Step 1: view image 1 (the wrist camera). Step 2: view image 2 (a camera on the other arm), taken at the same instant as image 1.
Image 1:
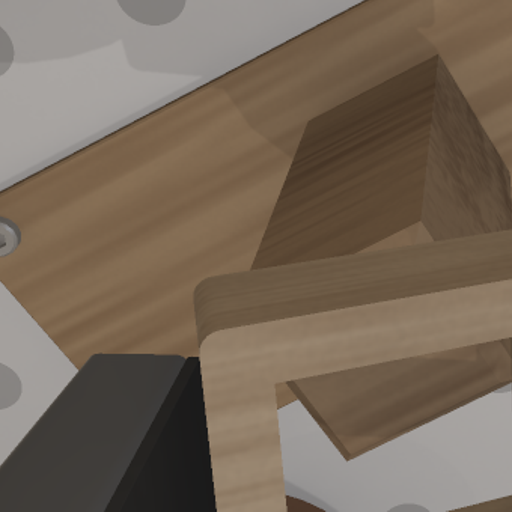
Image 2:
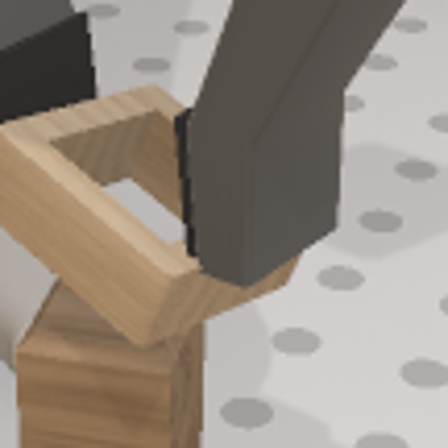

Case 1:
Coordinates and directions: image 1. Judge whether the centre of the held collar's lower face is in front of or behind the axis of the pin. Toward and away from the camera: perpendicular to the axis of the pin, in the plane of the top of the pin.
In front
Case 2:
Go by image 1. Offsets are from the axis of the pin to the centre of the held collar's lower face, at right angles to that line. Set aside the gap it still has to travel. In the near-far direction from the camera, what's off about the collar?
It's too near the camera.
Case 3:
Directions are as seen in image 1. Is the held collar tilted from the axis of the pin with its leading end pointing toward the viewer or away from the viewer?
Away
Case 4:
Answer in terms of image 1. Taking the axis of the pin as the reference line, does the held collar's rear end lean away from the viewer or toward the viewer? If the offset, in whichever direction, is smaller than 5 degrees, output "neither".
Toward
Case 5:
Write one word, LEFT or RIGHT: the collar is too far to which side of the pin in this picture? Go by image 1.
RIGHT
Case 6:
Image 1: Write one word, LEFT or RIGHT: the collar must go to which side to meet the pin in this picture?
LEFT
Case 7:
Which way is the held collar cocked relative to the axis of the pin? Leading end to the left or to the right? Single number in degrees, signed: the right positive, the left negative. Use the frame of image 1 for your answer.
-15
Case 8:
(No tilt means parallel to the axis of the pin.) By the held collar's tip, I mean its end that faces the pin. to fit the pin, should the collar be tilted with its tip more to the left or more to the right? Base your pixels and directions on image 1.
right
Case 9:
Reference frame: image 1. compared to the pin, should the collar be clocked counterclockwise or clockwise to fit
counterclockwise
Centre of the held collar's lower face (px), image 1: (396, 414)
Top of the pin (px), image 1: (380, 357)
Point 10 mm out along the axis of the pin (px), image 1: (371, 419)
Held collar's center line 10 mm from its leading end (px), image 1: (421, 468)
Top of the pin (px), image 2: (113, 309)
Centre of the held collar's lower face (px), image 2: (133, 243)
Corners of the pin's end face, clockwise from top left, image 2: (69, 268), (191, 284), (160, 353), (31, 334)
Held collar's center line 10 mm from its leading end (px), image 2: (157, 185)
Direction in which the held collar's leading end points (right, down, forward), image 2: [-0.33, 0.72, 0.61]
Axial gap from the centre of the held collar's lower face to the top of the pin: 11.3 mm
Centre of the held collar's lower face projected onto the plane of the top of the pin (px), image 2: (133, 311)
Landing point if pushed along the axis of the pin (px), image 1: (404, 344)
